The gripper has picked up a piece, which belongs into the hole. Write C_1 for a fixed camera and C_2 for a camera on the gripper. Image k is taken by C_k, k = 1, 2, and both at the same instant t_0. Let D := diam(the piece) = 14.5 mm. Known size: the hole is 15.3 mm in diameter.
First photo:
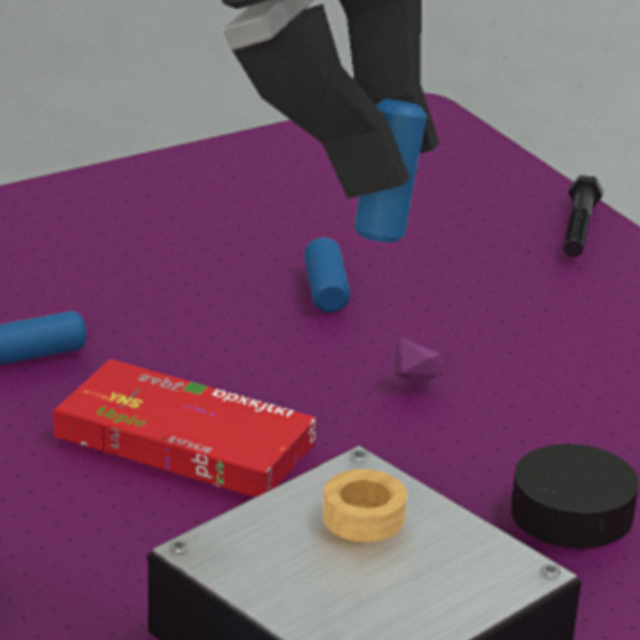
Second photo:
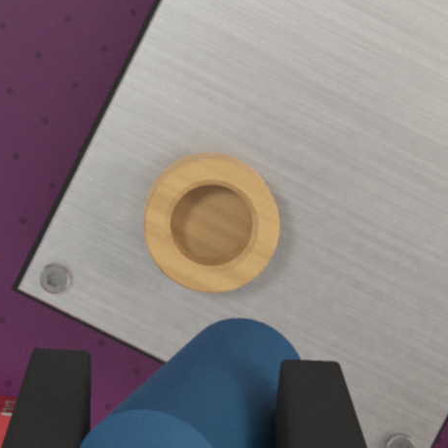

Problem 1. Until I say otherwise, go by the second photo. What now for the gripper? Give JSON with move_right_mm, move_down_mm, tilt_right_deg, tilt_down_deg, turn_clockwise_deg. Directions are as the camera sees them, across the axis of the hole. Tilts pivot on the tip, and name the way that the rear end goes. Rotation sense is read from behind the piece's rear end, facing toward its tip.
{"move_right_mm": -0.1, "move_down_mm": -0.9, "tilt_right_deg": 18, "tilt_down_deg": 1, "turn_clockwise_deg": 0}
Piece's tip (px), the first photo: (378, 238)
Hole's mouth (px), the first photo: (365, 491)
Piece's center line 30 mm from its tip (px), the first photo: (396, 129)
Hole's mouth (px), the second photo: (211, 226)
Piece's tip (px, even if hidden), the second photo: (247, 377)
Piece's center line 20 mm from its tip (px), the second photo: (198, 435)
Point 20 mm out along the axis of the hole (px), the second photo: (217, 249)
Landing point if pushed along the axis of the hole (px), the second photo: (212, 231)
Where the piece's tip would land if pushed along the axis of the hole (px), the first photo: (362, 491)
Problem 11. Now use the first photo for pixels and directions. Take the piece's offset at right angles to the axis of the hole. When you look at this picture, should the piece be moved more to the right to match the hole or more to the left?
right
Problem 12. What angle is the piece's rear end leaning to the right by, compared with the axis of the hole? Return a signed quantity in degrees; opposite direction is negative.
6
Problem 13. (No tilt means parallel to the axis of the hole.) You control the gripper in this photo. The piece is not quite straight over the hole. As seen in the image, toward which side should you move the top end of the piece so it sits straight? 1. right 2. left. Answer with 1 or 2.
2
